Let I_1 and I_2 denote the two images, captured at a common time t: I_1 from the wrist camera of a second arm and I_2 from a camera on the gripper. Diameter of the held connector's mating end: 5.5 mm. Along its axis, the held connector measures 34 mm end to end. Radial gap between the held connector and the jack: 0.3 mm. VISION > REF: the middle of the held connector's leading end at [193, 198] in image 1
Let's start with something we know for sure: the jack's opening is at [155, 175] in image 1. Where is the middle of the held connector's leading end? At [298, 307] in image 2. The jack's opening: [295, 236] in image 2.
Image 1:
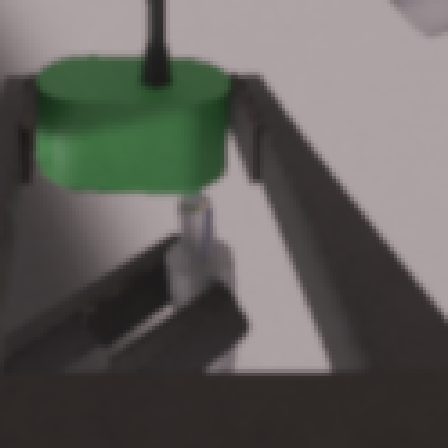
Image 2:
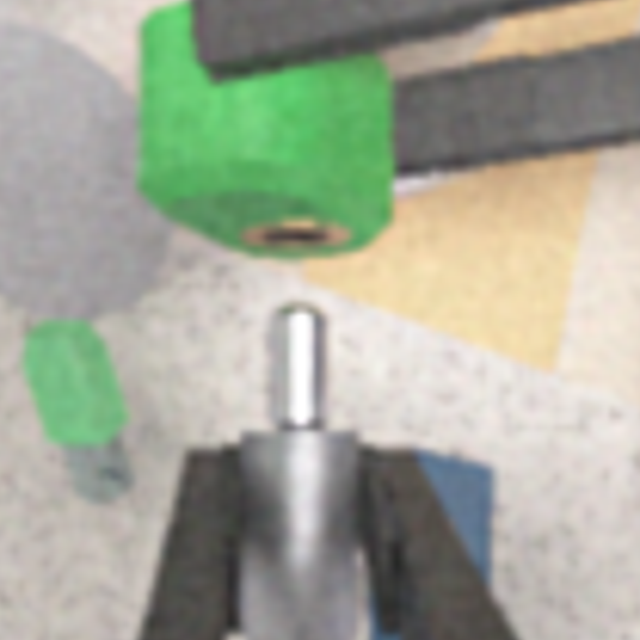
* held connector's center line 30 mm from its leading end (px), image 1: [210, 351]
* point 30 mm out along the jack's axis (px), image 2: [299, 589]
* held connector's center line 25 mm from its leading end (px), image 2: [300, 593]
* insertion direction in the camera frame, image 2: [0.00, -0.96, 0.28]
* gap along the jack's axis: 0.50 cm
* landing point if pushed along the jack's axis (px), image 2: [298, 252]
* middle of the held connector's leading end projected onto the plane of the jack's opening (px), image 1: [194, 170]
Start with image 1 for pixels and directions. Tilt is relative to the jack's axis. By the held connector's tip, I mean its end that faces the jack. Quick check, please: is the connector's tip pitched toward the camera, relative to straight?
Yes
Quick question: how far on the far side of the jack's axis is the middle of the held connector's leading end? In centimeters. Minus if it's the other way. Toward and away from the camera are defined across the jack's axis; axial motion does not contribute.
+0.21
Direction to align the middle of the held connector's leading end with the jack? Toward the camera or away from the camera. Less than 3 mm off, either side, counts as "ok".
ok
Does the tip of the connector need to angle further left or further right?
Further right
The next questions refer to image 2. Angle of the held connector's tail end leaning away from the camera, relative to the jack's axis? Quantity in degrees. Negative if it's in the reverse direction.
+6.9
